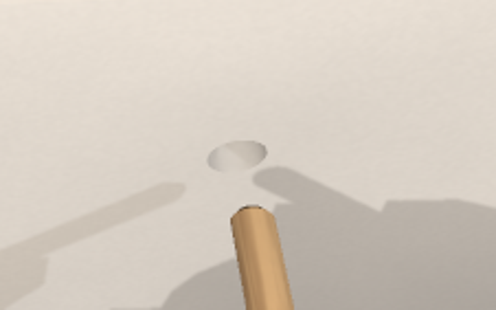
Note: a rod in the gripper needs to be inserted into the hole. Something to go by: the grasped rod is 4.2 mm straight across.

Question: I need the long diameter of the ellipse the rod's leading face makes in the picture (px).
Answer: 29

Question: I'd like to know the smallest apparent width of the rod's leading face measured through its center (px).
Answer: 16

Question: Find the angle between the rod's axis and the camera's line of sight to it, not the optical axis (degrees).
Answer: 59

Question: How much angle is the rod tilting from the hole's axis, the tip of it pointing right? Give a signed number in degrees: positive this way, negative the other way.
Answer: 5

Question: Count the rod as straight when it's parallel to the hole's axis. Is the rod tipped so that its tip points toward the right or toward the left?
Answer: Its tip points toward the right.

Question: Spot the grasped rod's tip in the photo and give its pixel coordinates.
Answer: (251, 213)

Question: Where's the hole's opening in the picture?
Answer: (237, 156)

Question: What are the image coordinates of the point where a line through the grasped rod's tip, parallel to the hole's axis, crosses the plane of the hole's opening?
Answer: (235, 160)

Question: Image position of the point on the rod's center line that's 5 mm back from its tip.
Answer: (261, 264)

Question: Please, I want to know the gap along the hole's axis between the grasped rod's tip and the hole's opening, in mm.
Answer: 5.3

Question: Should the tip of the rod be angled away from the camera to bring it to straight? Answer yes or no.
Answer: no
